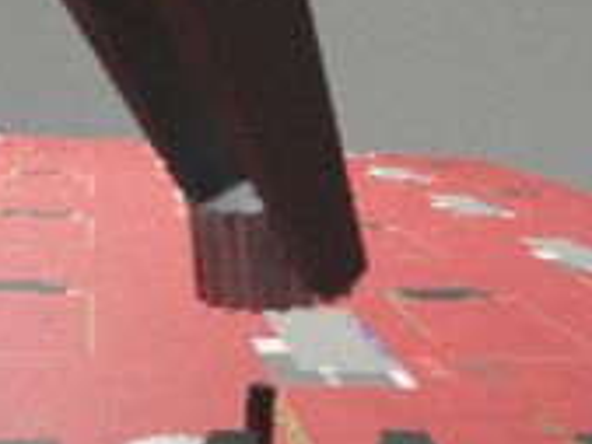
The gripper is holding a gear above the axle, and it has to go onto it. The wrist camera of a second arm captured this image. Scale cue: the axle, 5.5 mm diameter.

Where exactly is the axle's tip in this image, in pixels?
(261, 385)
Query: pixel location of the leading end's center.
(277, 288)
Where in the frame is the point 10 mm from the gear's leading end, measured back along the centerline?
(273, 234)
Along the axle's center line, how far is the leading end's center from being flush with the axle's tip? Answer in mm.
19 mm
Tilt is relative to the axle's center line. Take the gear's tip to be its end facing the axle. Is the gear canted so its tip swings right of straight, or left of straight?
Right
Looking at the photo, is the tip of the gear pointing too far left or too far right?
It's pointing too far right.
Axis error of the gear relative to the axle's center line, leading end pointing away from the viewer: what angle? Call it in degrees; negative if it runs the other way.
4
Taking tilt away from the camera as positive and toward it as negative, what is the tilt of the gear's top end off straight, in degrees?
-4°
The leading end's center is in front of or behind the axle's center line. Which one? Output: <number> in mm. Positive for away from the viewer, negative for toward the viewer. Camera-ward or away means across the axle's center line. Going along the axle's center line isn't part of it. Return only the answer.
-2
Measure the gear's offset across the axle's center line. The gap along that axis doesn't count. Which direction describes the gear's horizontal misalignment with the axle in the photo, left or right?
Right
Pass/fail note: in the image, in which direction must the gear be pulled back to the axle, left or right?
Left
